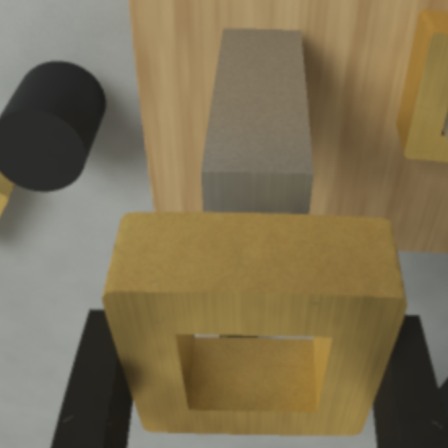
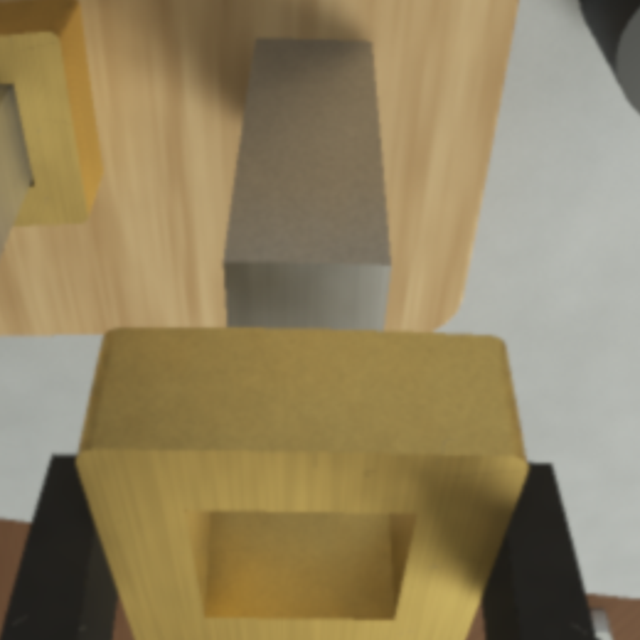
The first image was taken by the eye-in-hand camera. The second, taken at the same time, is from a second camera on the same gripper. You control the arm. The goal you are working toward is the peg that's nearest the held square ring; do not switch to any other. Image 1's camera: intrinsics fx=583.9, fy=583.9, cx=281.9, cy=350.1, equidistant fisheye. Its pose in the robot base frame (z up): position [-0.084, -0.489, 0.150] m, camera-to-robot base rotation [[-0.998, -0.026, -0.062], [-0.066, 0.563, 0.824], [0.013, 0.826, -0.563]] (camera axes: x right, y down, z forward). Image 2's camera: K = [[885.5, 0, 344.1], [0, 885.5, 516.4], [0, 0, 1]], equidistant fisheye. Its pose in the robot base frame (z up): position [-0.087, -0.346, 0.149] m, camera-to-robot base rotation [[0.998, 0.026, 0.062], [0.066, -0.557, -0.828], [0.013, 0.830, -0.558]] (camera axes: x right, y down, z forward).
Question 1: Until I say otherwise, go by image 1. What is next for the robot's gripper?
It's lined up and straight, so guide it straight on.
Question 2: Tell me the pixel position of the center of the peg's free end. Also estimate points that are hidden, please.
(256, 213)
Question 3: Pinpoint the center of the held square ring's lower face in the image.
(254, 299)
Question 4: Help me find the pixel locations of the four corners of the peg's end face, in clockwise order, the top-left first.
(200, 171), (313, 174), (304, 251), (205, 249)
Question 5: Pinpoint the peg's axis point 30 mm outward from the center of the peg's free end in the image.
(253, 354)
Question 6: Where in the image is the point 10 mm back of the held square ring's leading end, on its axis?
(253, 353)
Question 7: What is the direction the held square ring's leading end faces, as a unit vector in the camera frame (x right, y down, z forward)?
[-0.01, -0.83, 0.57]
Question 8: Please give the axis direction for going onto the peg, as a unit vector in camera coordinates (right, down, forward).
[-0.01, -0.83, 0.56]
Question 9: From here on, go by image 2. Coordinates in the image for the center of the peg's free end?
(305, 323)
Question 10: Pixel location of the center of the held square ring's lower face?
(302, 453)
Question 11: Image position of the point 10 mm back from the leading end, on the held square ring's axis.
(300, 534)
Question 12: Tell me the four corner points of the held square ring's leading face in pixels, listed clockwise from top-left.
(99, 325), (509, 333), (450, 549), (150, 544)
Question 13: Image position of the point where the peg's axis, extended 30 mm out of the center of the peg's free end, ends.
(301, 537)
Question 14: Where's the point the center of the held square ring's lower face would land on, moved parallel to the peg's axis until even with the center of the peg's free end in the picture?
(304, 323)
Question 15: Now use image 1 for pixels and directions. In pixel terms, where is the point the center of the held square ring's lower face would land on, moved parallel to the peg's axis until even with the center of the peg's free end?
(256, 214)
